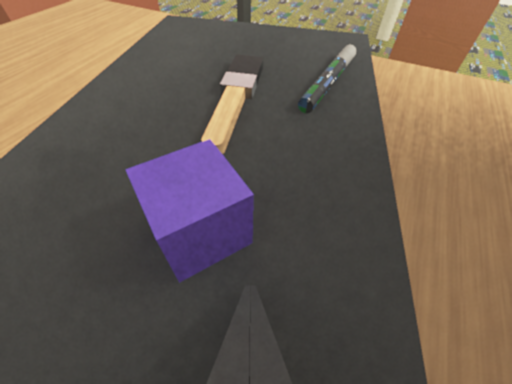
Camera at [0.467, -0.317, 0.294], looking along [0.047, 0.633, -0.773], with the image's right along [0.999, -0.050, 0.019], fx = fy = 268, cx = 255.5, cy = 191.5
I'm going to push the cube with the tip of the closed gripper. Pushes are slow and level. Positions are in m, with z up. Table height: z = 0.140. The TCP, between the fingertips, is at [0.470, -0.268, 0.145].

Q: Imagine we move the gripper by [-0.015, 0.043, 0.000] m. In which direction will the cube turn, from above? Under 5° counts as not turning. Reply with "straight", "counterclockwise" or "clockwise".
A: counterclockwise

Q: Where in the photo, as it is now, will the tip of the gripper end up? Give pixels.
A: [224, 228]

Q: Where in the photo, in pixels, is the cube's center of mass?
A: [194, 209]

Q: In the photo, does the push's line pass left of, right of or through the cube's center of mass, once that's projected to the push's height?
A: Right of it
